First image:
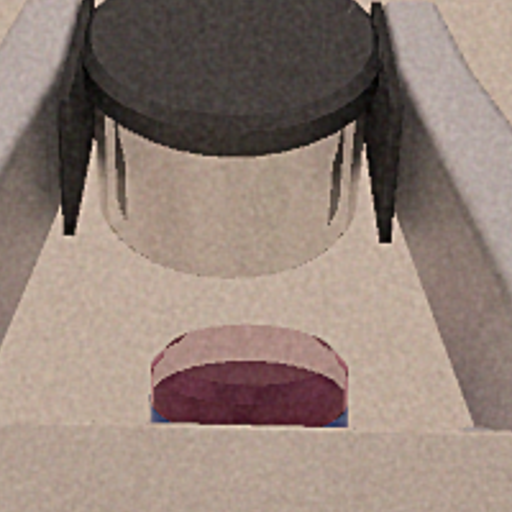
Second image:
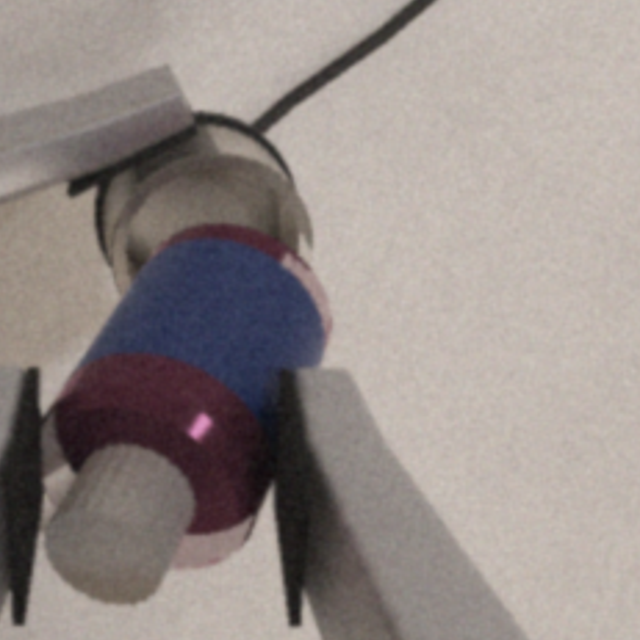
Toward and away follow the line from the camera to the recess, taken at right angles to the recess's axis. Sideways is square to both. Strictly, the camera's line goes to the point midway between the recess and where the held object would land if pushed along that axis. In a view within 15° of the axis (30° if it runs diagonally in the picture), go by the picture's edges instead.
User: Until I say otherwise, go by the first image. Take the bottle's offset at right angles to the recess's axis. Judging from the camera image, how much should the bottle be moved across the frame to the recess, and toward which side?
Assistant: 3.8 mm toward the left

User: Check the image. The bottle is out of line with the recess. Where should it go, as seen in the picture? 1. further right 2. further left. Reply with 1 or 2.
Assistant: 2

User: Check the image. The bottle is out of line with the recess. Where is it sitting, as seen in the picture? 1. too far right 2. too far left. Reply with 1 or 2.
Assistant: 1

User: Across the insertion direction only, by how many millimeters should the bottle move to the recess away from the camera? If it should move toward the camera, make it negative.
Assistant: -0.8 mm

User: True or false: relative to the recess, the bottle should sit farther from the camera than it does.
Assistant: False

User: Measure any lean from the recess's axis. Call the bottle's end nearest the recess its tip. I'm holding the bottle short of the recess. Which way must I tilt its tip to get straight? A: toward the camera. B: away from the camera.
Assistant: A
